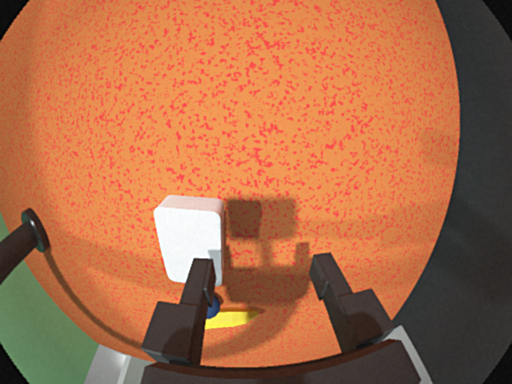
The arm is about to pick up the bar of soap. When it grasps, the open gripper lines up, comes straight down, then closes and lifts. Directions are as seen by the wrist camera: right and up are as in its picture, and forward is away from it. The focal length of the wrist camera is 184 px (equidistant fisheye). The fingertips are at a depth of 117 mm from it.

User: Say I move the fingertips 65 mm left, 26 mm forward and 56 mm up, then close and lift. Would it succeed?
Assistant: No

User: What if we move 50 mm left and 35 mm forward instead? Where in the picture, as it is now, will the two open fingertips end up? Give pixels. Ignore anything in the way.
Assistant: (170, 248) and (242, 250)

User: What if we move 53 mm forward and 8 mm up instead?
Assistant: (226, 238) and (295, 236)

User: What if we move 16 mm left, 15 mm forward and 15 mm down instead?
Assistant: (200, 275) and (284, 274)

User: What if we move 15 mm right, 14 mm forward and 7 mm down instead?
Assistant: (238, 270) and (323, 264)

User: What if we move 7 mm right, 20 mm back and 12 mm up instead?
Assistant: (219, 263) and (332, 256)

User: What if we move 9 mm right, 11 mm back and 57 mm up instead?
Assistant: (223, 182) and (332, 181)

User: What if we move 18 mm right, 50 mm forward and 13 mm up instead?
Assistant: (245, 233) and (314, 230)

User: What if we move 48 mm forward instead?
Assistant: (225, 247) and (296, 245)
